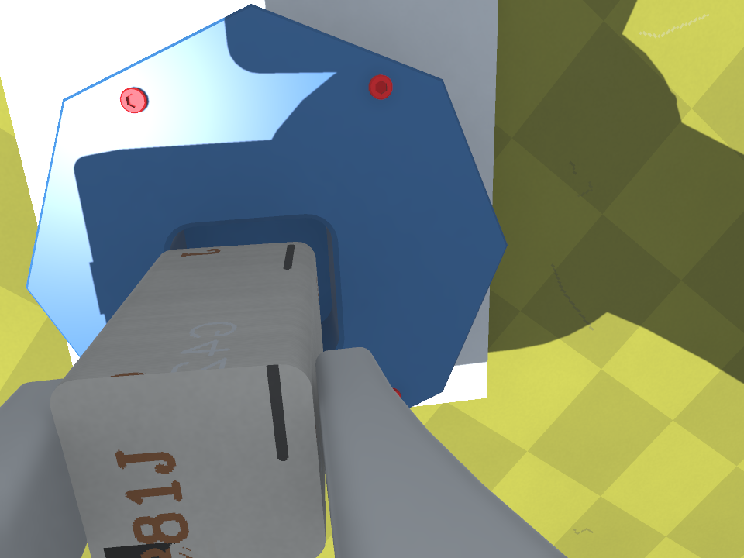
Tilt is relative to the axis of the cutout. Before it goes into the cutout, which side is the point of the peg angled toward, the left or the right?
It's angled toward the right.
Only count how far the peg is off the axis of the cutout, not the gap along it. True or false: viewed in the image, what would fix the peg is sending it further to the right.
True
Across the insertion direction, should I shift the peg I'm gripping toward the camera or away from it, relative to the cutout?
I should shift it away from the camera.
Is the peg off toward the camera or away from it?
toward
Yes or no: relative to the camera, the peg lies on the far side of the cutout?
No
